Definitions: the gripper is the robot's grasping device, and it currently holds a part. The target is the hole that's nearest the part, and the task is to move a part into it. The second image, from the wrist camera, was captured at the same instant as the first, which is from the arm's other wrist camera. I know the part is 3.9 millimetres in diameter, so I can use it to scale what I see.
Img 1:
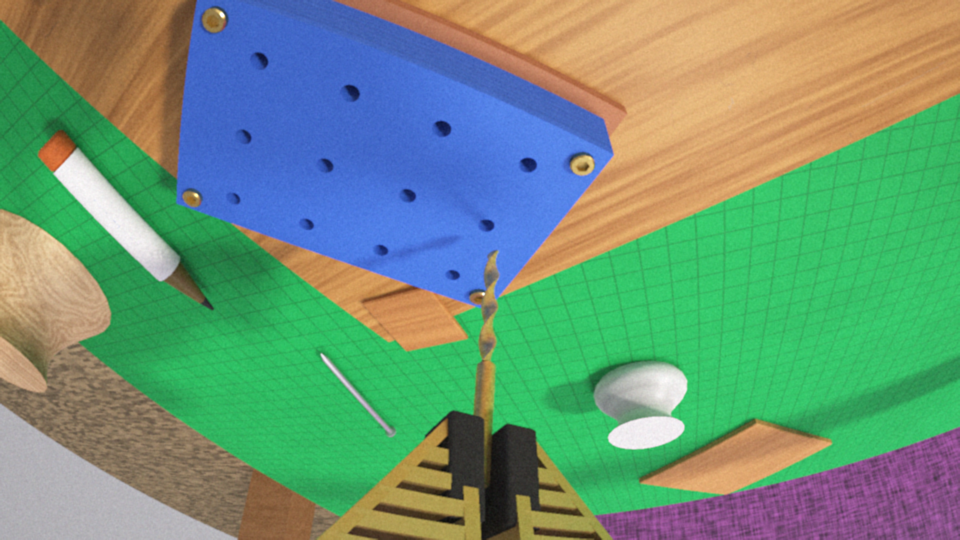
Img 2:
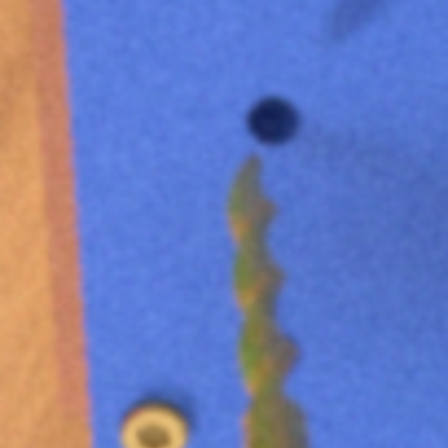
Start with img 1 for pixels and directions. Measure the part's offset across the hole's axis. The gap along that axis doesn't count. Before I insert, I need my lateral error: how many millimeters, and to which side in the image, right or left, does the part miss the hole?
1.9 mm, right
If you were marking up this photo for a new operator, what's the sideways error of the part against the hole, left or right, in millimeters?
Right, 1.9 mm
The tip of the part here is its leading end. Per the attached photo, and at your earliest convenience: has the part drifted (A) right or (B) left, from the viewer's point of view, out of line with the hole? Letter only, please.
A
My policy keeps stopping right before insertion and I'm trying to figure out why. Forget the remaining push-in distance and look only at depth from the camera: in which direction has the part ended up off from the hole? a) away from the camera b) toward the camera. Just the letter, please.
a
